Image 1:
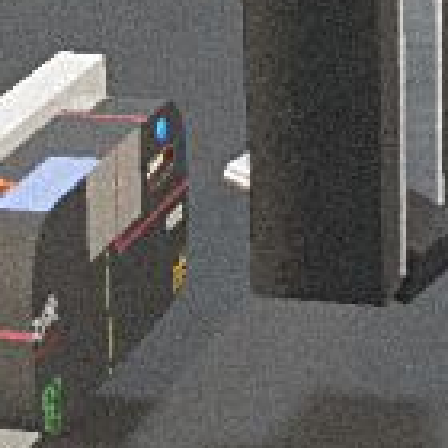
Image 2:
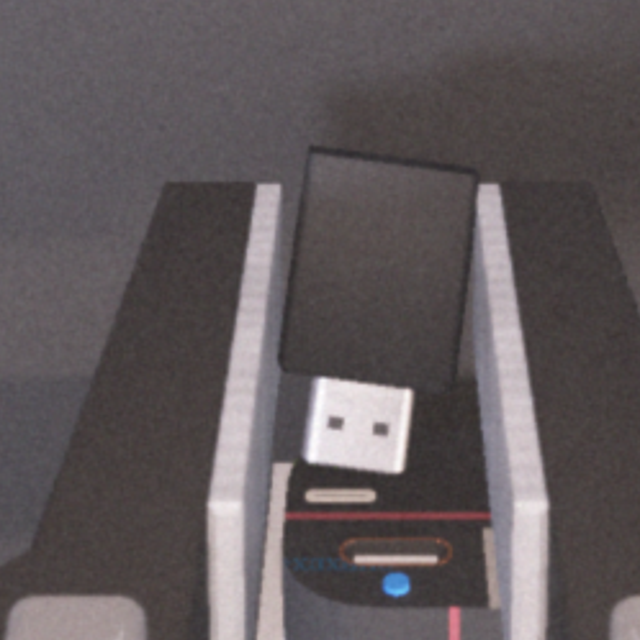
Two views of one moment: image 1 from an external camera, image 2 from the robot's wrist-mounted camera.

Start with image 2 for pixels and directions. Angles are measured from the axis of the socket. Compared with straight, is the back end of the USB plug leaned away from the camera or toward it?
Away from the camera

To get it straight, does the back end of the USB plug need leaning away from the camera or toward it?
Toward the camera
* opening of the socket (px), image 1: (160, 166)
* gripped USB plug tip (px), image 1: (236, 165)
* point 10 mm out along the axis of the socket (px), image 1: (250, 173)
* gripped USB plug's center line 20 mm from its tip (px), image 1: (401, 243)
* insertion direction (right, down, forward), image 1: [-0.95, -0.03, 0.32]
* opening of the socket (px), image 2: (395, 551)
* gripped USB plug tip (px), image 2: (352, 464)
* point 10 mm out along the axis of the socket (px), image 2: (396, 440)
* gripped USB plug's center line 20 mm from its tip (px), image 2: (386, 211)
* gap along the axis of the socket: 7.5 mm
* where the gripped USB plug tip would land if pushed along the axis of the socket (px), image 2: (352, 548)
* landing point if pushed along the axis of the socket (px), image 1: (170, 160)
